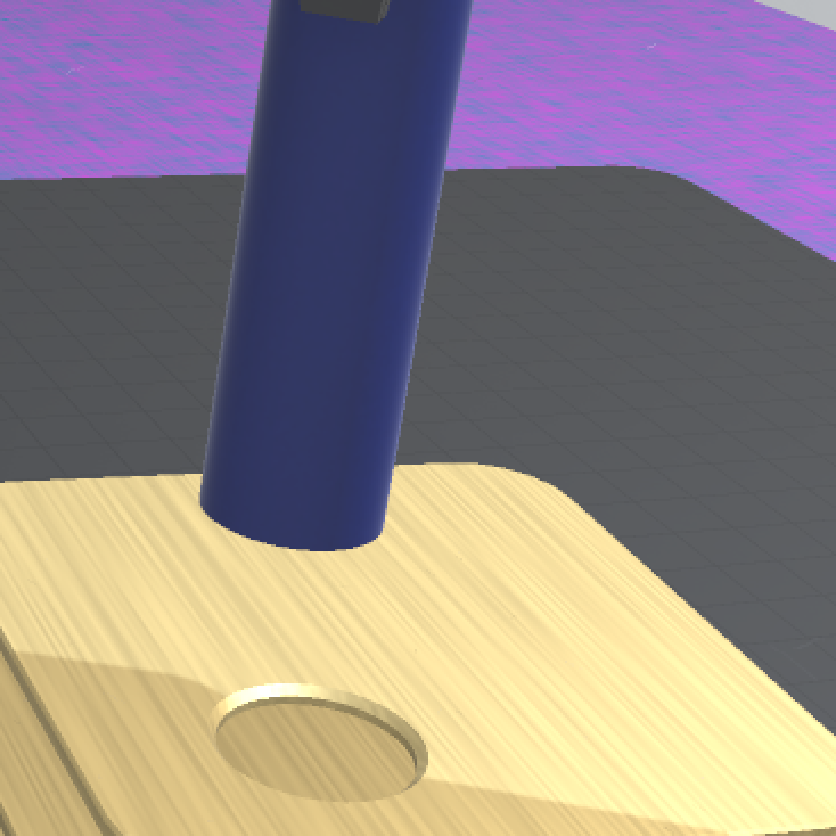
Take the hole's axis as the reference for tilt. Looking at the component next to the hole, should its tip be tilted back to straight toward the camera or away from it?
Its tip should be tilted back away from the camera.

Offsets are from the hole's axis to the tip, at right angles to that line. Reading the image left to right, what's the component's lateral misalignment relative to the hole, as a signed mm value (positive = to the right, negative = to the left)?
-5.9 mm
